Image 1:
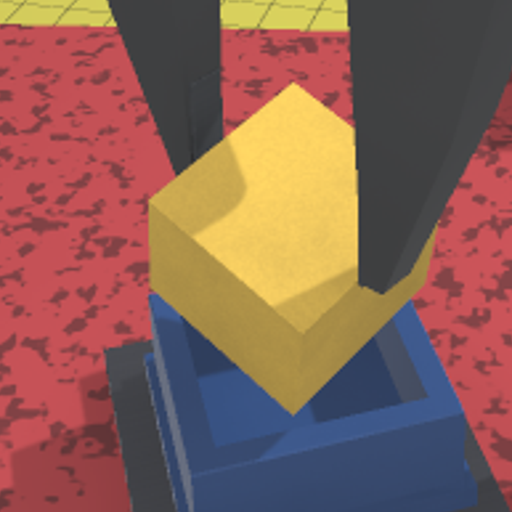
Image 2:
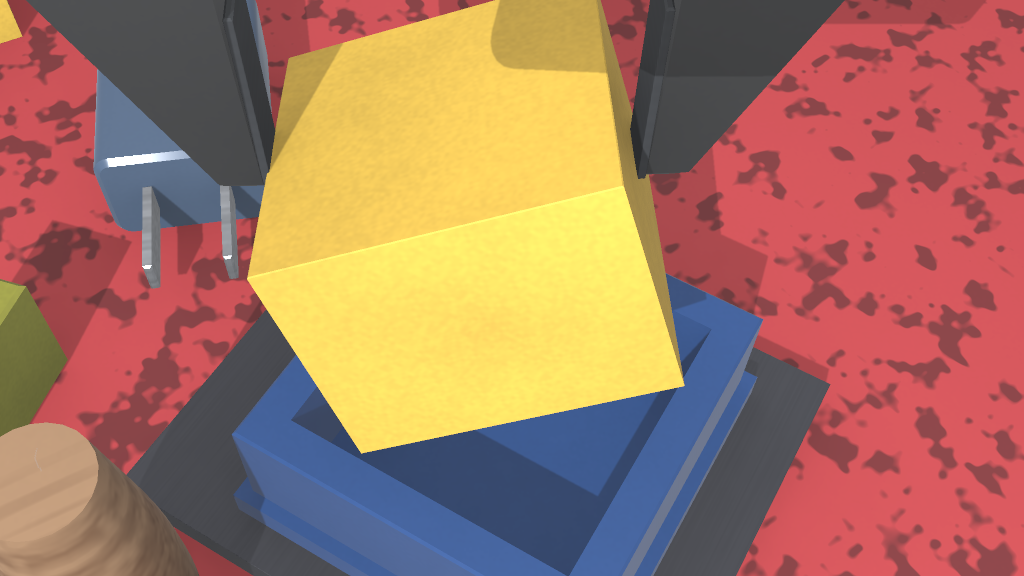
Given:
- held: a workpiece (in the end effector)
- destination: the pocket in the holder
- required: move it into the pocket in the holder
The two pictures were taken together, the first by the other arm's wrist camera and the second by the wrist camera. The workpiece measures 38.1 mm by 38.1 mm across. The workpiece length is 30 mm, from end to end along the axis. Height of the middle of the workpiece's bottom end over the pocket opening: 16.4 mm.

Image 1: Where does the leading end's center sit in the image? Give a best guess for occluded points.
[289, 285]
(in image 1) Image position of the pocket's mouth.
[297, 348]
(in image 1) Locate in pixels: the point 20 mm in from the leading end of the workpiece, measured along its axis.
[294, 229]
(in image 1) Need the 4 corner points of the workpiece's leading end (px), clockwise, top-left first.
[150, 287], [285, 171], [424, 283], [293, 416]
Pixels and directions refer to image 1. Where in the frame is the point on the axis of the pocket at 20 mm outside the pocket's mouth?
[293, 269]
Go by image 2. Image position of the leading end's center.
[514, 300]
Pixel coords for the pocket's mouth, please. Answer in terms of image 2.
[507, 373]
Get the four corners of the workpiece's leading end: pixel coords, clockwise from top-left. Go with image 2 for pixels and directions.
[379, 232], [647, 166], [684, 386], [361, 454]
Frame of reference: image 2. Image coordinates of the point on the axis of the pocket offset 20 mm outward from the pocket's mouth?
[511, 290]
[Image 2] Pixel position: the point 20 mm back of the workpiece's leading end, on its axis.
[463, 183]
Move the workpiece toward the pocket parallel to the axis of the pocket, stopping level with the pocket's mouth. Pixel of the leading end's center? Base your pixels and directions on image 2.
[511, 366]
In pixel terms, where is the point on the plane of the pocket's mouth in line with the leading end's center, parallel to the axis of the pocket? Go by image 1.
[292, 350]
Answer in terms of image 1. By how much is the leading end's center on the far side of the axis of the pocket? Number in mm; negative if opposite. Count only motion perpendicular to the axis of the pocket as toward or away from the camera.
-0.3
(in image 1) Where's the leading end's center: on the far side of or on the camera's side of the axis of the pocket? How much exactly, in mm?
0.3 mm to the camera's side
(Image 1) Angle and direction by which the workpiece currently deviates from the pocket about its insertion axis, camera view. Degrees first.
33° counterclockwise
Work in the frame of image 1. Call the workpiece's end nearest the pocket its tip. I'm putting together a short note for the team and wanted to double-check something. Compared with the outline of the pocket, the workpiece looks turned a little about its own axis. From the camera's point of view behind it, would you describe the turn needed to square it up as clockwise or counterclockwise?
Clockwise
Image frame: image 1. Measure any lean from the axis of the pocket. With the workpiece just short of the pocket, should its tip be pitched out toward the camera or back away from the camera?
Out toward the camera
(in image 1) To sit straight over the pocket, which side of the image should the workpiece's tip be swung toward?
Right
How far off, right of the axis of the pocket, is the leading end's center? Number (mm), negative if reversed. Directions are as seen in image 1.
-1.1
